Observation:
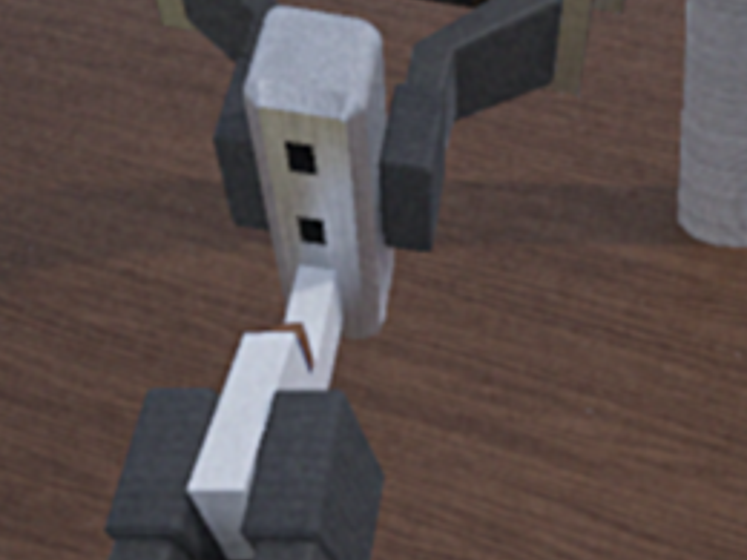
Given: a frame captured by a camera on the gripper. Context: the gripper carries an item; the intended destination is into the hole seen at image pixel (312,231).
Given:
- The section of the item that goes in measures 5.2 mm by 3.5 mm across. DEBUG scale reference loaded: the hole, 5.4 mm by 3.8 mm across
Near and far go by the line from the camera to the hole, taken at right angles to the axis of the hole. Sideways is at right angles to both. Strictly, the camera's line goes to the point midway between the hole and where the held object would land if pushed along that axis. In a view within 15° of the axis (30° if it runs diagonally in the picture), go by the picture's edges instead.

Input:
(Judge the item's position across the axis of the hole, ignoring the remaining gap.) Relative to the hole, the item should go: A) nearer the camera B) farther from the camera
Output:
B

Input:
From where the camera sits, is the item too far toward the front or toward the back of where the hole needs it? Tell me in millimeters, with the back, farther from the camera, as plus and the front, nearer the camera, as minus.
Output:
-16 mm

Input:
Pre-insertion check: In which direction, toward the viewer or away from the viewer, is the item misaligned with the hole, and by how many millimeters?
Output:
Toward the viewer, 16 mm

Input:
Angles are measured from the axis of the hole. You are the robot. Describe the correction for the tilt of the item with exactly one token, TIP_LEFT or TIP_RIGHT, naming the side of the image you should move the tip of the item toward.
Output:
TIP_LEFT

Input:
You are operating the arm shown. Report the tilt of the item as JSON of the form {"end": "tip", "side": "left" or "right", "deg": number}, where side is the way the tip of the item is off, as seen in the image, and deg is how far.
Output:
{"end": "tip", "side": "right", "deg": 3}

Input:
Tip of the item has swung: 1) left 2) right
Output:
2

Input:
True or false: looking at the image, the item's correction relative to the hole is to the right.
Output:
False

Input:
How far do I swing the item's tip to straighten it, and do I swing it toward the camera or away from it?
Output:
9°, toward the camera

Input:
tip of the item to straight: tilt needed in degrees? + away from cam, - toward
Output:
-9°

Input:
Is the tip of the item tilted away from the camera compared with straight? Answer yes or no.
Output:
yes
